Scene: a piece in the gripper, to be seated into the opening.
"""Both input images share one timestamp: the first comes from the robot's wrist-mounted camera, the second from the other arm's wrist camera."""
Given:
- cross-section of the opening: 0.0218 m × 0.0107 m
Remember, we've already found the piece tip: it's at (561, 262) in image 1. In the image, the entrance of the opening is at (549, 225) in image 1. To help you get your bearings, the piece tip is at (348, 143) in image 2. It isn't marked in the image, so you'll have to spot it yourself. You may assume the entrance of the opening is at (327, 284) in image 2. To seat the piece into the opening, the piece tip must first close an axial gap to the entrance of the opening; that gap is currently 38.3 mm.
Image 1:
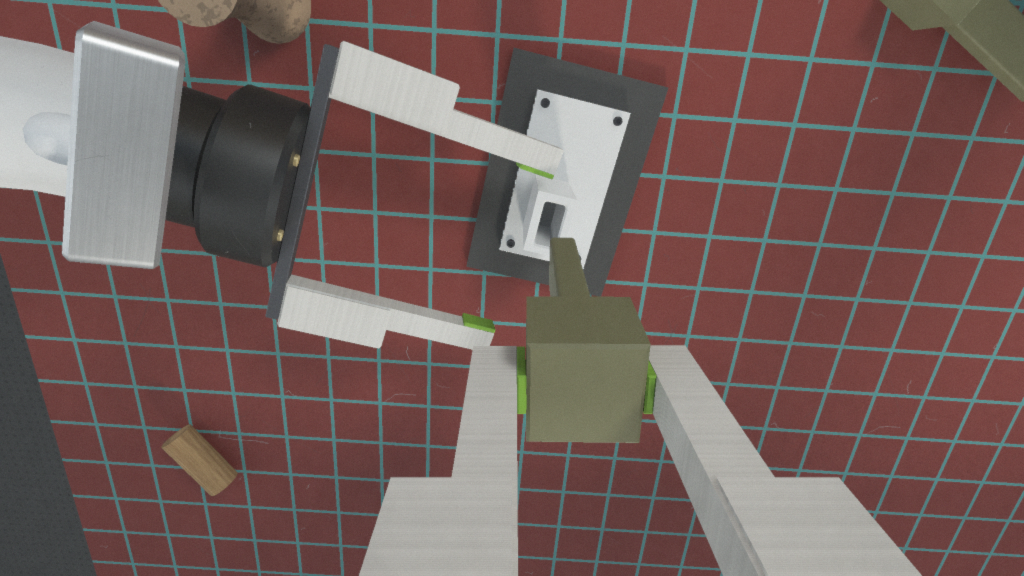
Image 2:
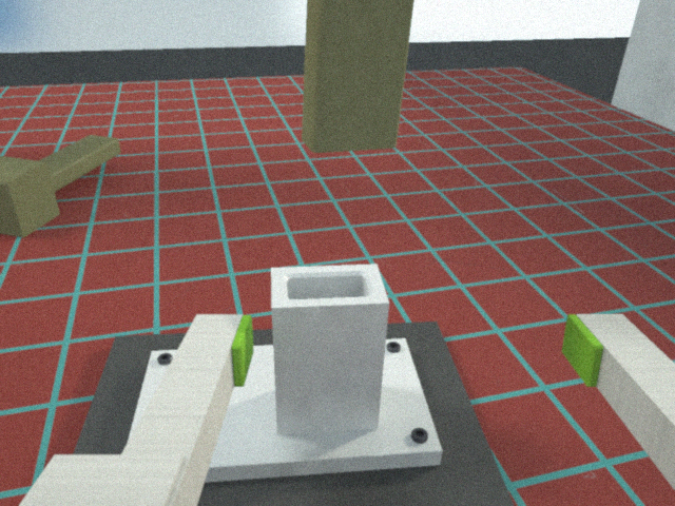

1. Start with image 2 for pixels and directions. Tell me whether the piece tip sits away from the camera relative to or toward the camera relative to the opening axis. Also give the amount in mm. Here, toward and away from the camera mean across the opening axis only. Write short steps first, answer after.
Image 2: tip at (348, 143), opening at (327, 284)
Image 1: tip at (561, 262), opening at (549, 225)
Let g be the gap along the axis, d the offset away from image 2's camera, and s the offset to the right in image 2
s ≈ 4.4 mm
In image 2 it looks 34.4 mm out along the axis: 0.83 g + 0.56 d - 0.01 s = 34.4
In image 1 it looks 1.7 mm across the axis (right is positive): 0.83 d - 0.55 s = 1.7
Solving: g = 38.1 mm, d = 5.0 mm
Answer: away, 5.0 mm

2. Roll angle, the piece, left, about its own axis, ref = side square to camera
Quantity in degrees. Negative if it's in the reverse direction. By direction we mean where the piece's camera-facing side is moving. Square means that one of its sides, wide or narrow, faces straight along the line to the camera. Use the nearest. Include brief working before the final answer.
Across its tip, its midline runs from (306, 145) to (389, 140)
Square to the camera, that would run from (304, 139) to (393, 146)
So it's rolled about 22° right
Answer: -22

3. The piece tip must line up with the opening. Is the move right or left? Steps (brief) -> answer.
Tip at (348, 143), opening at (327, 284)
Gap along the axis ≈ 38.3 mm
Pushed straight in, it lands at (343, 275)
Its miss has a component of 16.0 px right
Scale that way ≈ 3.65 px/mm
Offset = 16.0 / 3.65 = 4.4 mm
Answer: left

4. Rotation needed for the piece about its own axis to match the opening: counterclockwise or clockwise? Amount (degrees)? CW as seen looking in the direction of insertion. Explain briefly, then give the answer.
Across its tip, its midline runs from (306, 145) to (389, 140)
Matched to the opening, that would run from (304, 141) to (392, 144)
So it's rolled about 14° counterclockwise
Answer: clockwise, 14 deg
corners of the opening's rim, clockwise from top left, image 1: (544, 201), (566, 206), (554, 248), (533, 243)
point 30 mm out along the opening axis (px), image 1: (553, 243)
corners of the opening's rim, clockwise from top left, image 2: (286, 275), (364, 272), (370, 294), (287, 297)
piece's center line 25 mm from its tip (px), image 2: (357, 34)
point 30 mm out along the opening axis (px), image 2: (329, 182)
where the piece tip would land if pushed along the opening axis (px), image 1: (555, 236)
